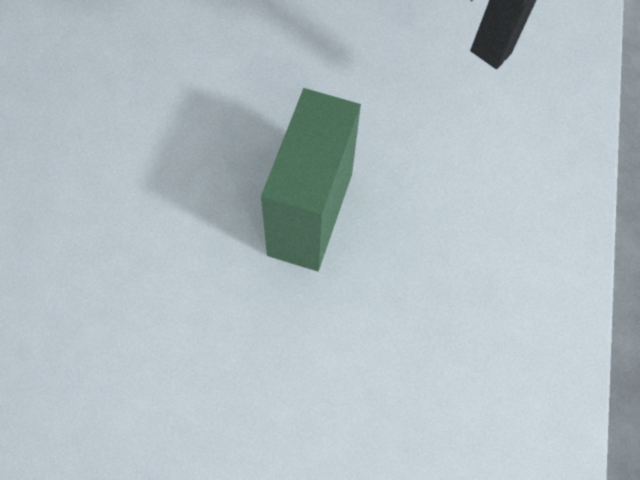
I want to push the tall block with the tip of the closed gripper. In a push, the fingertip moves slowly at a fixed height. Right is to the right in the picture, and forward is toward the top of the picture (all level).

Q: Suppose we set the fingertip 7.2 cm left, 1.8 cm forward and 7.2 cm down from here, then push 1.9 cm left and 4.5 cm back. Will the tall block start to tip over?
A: No
